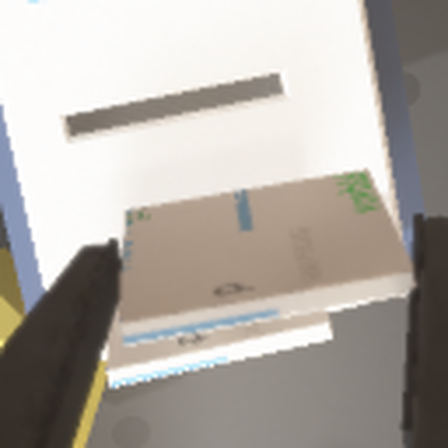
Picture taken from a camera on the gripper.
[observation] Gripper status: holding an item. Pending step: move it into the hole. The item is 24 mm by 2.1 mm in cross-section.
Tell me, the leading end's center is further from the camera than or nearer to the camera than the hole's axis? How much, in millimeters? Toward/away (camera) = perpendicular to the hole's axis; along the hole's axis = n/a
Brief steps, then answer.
Leading end at [249, 198], hole at [176, 106]
Gap along the axis ≈ 29.9 mm
Pushed straight in, it lands at [228, 94]
Its miss has a component of 3.1 px nearer to the camera
Scale that way ≈ 8.28 px/mm
Offset = 3.1 / 8.28 = 0.4 mm
So: 0.4 mm nearer
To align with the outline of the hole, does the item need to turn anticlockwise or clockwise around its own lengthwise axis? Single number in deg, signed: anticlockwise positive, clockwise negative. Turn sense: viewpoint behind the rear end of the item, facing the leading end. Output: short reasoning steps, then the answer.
Across its leading end, its midline runs from [126, 219] to [369, 177]
Matched to the hole, that would run from [127, 223] to [369, 173]
So it's rolled about 2° clockwise
So: 2
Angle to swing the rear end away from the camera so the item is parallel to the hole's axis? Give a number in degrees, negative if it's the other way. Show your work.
If it were straight, the item would be seen about 24° from end-on
It's seen about 16° from end-on
Its rear end leans 24 - 16 = 8° nearer to the camera, so its leading end points further from the camera
So: 8
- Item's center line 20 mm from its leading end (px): [261, 261]
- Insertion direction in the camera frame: [-0.19, -0.26, 0.95]
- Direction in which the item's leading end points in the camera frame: [-0.16, -0.14, 0.98]
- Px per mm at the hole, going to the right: 8.9
